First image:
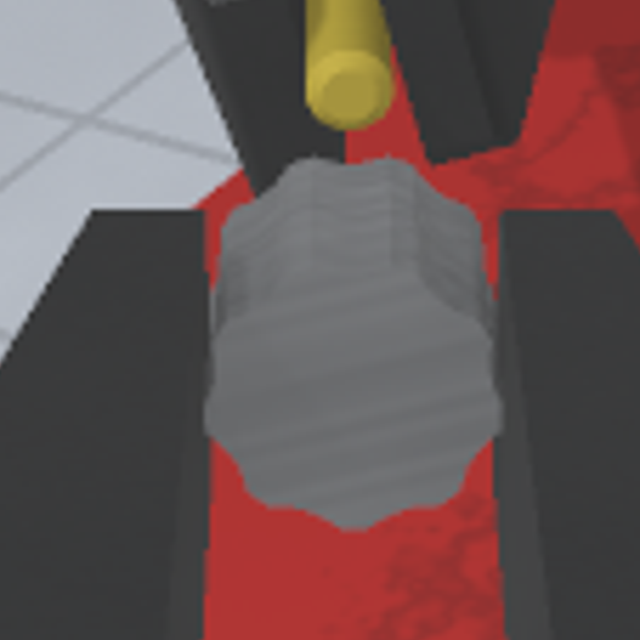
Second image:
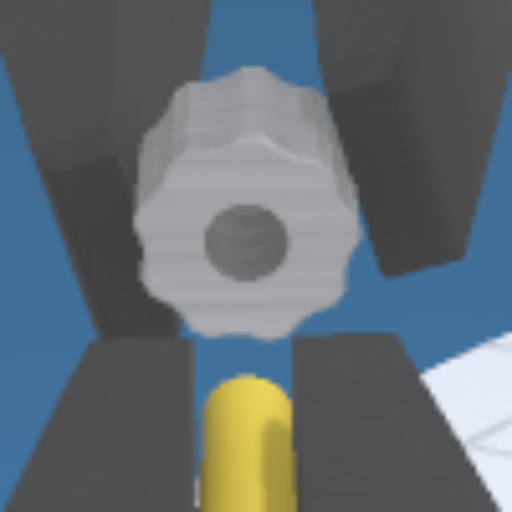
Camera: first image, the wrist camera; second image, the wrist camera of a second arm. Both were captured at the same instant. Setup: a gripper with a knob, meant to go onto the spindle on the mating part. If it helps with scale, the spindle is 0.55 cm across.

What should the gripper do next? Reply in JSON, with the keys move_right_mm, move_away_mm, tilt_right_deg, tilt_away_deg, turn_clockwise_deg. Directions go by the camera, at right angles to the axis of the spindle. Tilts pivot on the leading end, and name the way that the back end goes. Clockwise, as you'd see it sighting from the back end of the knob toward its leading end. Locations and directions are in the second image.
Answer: {"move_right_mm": 0.0, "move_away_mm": 0.0, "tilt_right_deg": 0, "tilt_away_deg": 0, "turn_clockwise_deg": 0}
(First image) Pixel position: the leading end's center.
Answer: (351, 278)
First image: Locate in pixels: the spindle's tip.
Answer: (349, 96)
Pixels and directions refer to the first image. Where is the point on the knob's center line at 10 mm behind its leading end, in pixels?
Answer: (352, 365)
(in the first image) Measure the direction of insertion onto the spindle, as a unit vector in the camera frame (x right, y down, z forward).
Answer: [0.02, -0.42, 0.91]
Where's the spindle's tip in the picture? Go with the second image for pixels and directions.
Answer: (247, 410)
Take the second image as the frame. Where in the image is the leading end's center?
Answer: (246, 242)
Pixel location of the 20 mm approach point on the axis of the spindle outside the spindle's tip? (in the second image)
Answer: (246, 273)
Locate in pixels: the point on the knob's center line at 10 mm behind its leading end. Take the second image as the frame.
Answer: (246, 186)
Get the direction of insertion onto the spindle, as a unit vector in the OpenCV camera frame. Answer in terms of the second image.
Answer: [-0.03, 0.42, -0.91]
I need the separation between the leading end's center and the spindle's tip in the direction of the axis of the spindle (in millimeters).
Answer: 25
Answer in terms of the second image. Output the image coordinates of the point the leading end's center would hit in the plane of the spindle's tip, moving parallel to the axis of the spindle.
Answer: (247, 410)
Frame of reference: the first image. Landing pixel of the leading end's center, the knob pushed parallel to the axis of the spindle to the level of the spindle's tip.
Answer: (349, 96)
